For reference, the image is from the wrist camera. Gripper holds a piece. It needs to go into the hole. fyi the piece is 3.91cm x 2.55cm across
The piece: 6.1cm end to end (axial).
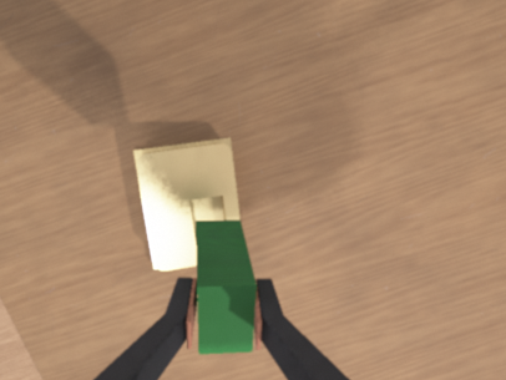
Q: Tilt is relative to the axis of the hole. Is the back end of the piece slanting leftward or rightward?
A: It slants leftward.

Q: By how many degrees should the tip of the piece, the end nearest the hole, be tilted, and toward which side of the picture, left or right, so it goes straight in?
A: 3° to the left

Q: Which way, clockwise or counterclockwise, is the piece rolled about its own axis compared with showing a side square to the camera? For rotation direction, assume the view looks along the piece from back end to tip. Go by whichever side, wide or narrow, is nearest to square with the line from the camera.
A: Clockwise

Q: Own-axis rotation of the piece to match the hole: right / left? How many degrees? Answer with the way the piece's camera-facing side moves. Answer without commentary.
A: Left, 6°

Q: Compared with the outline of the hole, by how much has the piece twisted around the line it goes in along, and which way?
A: Clockwise, 6°.

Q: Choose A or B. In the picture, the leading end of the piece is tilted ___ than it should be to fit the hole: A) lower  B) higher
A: B

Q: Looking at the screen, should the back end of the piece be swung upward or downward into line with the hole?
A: upward

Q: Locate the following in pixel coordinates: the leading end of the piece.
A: (217, 249)

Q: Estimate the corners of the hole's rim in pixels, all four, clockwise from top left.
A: (189, 200), (222, 195), (229, 244), (196, 249)

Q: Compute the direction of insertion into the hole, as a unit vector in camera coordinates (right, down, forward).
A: [-0.13, -0.21, 0.97]

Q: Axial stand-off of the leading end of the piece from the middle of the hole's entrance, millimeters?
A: Can't tell exactly from nearly end-on: roughly 68 to 99 mm. A side view would help.

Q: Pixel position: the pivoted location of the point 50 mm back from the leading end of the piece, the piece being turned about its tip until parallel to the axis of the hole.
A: (230, 281)

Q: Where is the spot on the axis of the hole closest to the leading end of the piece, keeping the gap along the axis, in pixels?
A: (221, 251)
